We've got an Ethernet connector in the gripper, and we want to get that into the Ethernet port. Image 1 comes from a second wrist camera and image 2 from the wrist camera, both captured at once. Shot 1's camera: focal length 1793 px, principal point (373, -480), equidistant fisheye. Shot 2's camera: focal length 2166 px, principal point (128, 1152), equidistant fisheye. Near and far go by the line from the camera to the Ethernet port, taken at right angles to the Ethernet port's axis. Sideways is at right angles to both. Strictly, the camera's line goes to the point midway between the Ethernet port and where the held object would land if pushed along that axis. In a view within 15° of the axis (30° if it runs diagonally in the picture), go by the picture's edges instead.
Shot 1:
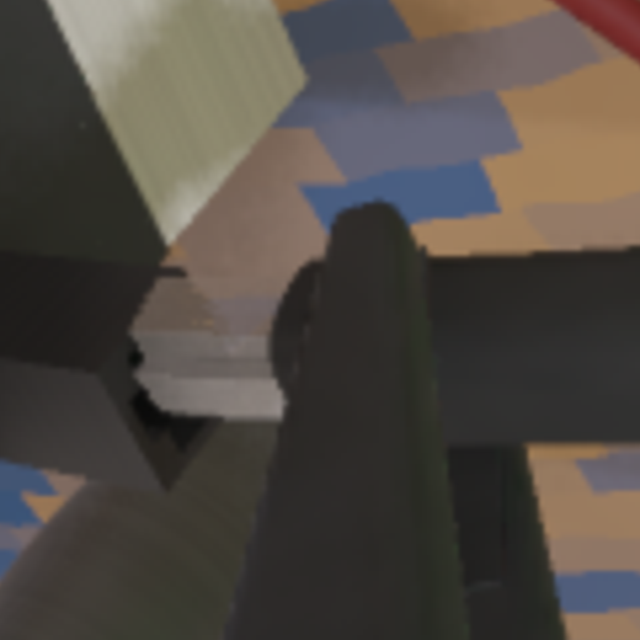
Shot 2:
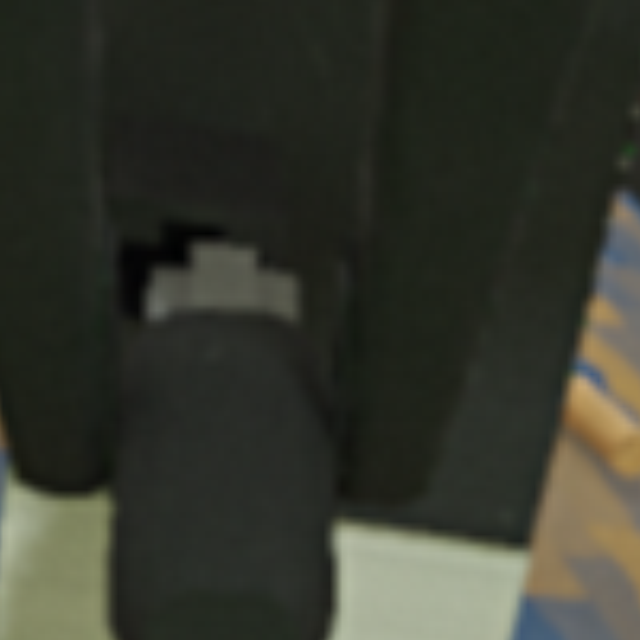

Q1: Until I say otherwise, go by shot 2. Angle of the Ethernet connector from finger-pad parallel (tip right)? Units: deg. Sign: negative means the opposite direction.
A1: 0
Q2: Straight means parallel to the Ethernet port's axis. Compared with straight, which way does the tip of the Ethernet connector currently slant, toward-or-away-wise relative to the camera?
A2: Toward the camera
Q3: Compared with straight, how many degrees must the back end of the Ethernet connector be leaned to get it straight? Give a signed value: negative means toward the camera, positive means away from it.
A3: -5°
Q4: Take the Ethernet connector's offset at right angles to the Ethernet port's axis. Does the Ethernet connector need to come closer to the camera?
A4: Yes.
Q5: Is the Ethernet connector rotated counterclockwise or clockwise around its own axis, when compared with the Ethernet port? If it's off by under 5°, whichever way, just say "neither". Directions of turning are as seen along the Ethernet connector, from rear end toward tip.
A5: counterclockwise
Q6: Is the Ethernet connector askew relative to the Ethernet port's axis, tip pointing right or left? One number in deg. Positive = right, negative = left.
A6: 1
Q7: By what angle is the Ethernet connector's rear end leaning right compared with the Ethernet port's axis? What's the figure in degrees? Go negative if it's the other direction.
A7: -1
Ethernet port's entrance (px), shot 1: (175, 381)
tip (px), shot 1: (171, 346)
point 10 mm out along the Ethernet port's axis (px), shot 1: (265, 392)
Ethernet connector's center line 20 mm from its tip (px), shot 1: (369, 350)
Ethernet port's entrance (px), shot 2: (185, 286)
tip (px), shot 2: (223, 306)
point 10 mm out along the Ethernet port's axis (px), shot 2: (184, 325)
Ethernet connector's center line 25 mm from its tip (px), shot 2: (222, 443)
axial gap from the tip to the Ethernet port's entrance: 0.5 mm
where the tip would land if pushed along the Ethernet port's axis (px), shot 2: (223, 304)
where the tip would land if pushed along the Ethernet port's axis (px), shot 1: (166, 346)
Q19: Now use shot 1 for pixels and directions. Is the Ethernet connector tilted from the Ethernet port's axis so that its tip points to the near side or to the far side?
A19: near side
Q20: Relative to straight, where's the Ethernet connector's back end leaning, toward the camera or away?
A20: It's leaning away from the camera.
